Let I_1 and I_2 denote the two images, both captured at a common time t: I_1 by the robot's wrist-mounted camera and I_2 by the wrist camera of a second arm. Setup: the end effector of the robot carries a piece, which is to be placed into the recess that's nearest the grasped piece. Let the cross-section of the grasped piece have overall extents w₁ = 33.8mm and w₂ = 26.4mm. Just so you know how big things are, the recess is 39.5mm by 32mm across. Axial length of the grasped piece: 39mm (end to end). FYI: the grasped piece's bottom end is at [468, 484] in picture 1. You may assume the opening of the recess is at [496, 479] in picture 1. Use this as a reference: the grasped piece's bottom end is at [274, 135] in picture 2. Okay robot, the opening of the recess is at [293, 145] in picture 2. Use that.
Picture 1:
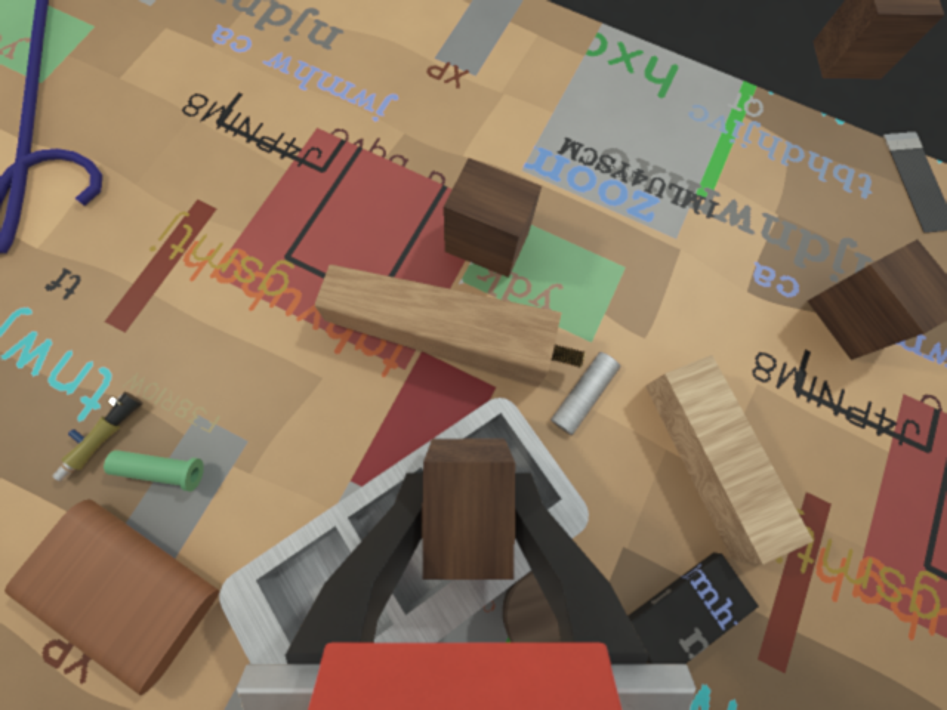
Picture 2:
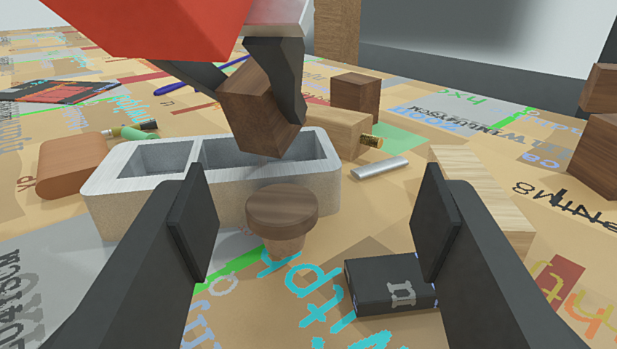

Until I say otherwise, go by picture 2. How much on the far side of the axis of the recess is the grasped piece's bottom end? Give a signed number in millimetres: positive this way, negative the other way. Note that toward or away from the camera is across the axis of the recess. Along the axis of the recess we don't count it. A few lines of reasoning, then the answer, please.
Leading end at [274, 135], recess at [293, 145]
Gap along the axis ≈ 5.4 mm
Pushed straight in, it lands at [275, 143]
Its miss has a component of 2.7 px away from the camera
Scale that way ≈ 0.74 px/mm
Offset = 2.7 / 0.74 = 3.6 mm
Answer: 3.6

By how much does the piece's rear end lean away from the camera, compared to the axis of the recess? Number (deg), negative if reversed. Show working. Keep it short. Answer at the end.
If it were straight, the piece would be seen about 66° from end-on
It's seen about 53° from end-on
Its rear end leans 66 - 53 = 13° toward the camera, so its leading end points away from the camera
Answer: -13

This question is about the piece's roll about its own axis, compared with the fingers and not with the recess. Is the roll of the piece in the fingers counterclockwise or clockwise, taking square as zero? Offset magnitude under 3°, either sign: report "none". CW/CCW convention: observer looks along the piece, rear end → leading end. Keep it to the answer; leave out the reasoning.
none

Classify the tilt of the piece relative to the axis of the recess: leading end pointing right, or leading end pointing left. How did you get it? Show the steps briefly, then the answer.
Leading end at [274, 135]
30 mm back along its center line: [260, 90]
If it were straight, that would be at [270, 83]
The difference has a component of 9.8 px left
At about 1.94 px/mm, that's 9.8 / 1.94 = 5.1 mm
Its rear end leans asin(5.1 / 30) = 10° that way, so its leading end points right
Answer: Right

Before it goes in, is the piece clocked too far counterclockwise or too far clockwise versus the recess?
clockwise

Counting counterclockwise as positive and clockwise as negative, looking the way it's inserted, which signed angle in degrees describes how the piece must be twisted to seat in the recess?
35°
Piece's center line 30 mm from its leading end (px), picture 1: [468, 510]
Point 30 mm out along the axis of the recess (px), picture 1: [504, 474]
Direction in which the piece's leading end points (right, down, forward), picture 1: [-0.01, -0.01, 1.00]
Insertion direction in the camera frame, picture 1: [-0.04, 0.28, 0.96]
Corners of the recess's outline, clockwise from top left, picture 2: [264, 134], [314, 130], [327, 158], [267, 164]
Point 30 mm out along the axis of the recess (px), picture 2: [290, 94]
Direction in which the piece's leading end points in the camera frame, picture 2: [0.15, 0.68, 0.71]
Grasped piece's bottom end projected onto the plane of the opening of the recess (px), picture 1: [467, 485]
